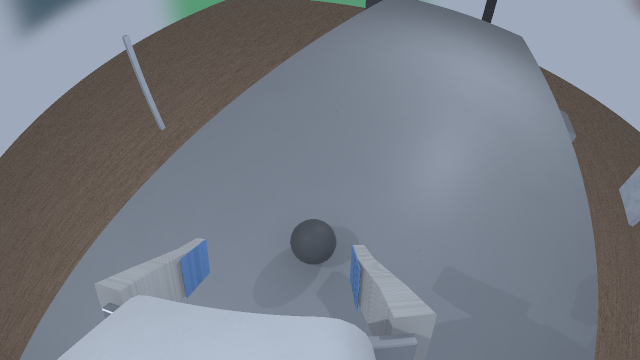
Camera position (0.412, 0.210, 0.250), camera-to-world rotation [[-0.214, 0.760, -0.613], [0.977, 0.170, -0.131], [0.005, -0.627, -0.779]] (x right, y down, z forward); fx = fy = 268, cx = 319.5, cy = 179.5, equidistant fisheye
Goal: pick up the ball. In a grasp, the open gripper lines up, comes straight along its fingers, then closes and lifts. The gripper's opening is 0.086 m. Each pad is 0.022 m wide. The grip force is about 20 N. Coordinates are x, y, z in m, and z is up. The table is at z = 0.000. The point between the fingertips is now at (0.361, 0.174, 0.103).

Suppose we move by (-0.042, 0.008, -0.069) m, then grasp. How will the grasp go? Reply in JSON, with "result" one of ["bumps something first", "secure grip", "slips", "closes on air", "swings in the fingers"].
{"result": "slips"}

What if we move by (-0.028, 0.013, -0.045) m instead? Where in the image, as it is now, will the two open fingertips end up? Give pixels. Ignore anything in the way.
(256, 251) and (367, 253)

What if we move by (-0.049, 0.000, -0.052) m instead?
(251, 229) and (353, 231)

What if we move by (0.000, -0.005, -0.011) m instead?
(207, 260) and (340, 267)

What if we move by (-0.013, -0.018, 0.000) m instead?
(193, 230) and (325, 237)
